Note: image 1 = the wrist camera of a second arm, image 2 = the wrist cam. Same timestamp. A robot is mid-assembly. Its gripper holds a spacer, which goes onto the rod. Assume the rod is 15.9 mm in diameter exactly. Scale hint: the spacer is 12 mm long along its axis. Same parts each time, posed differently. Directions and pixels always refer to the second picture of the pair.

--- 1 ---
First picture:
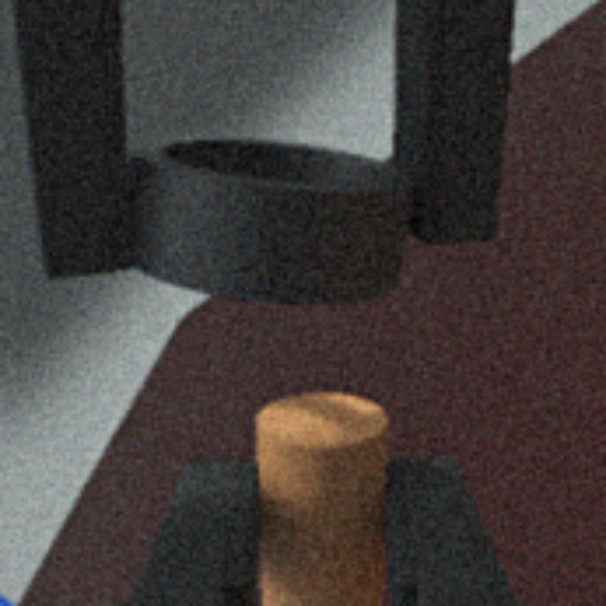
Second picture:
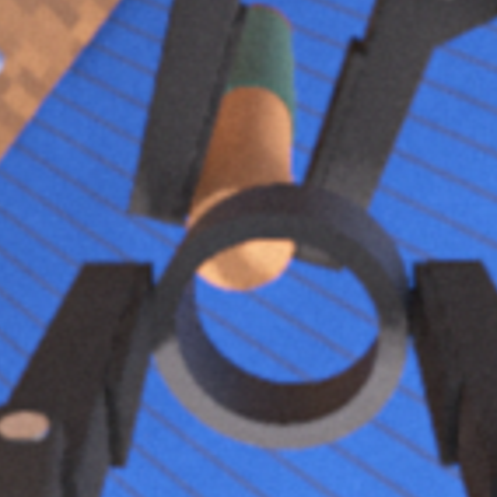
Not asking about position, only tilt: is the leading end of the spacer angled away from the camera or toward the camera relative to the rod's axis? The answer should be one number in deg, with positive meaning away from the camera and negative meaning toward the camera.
-1

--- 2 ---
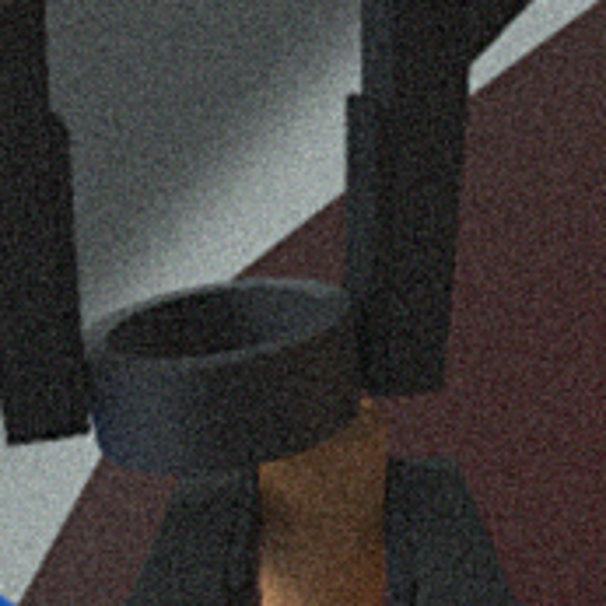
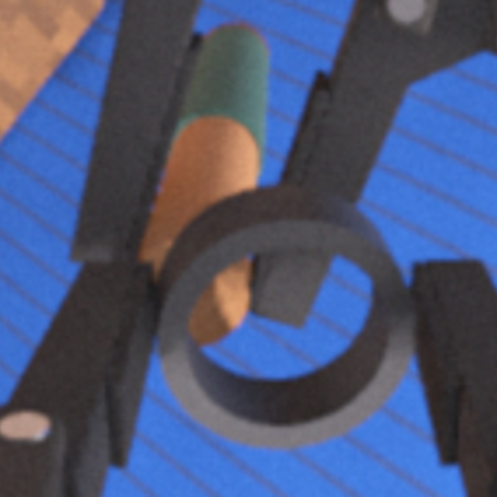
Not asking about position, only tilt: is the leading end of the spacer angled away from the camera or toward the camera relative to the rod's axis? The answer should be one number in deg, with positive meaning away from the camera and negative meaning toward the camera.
-3

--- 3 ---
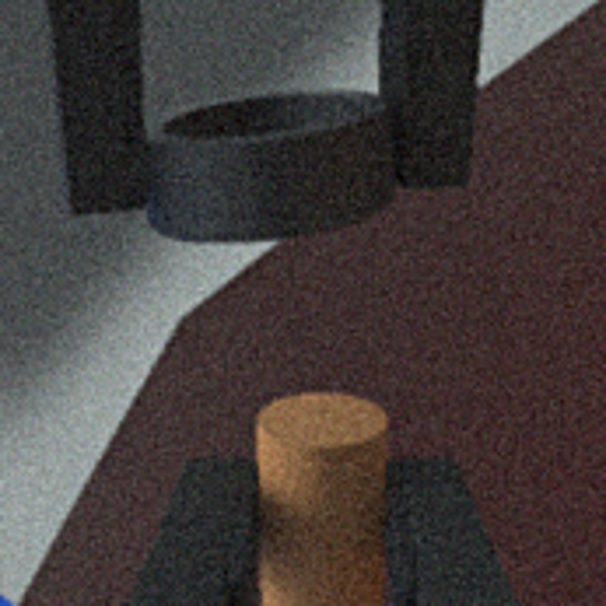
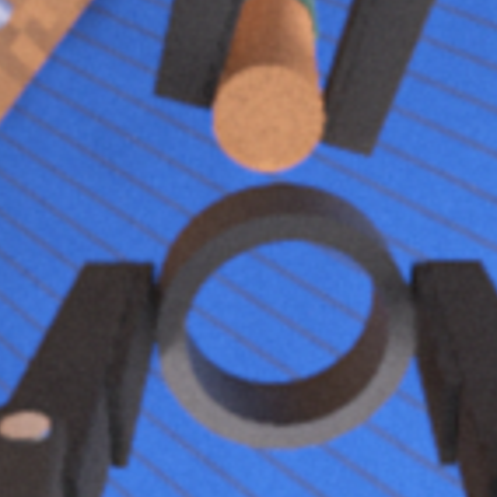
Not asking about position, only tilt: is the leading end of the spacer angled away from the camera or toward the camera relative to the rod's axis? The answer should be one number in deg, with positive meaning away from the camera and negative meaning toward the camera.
0

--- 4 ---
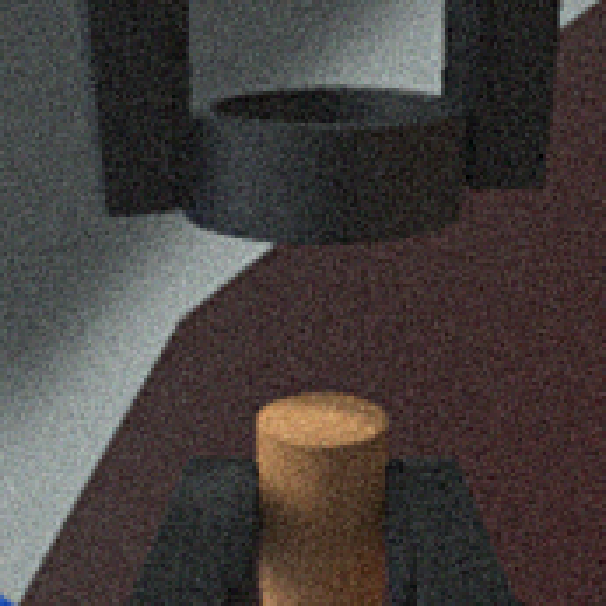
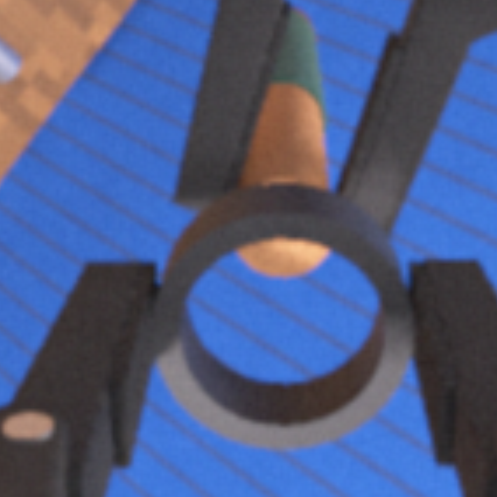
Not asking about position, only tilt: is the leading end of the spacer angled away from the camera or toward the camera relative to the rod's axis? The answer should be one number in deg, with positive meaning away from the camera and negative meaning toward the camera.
0

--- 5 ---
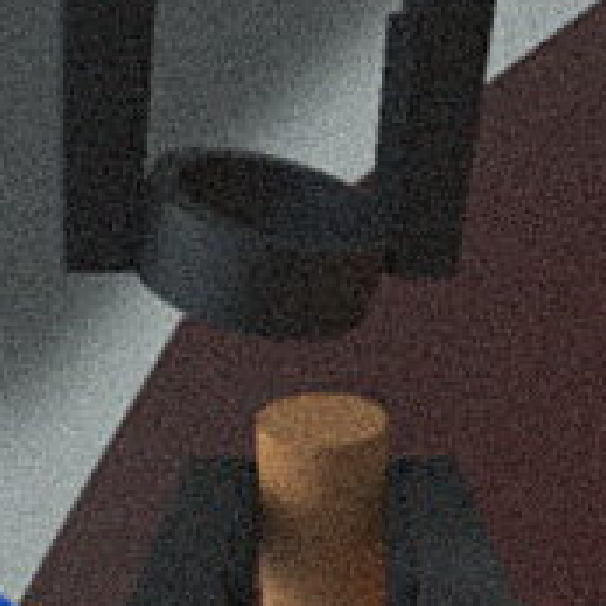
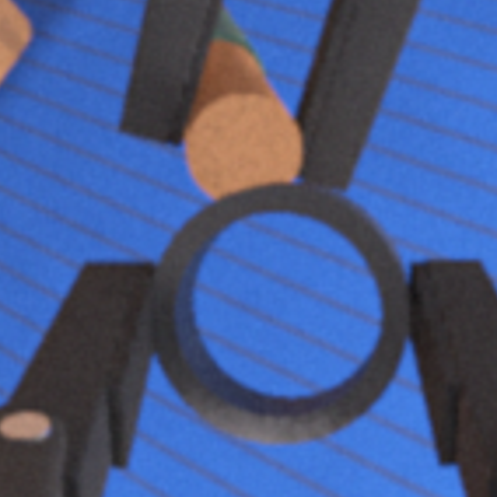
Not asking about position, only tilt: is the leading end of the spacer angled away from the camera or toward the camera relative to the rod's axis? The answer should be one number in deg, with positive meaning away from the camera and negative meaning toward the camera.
+15
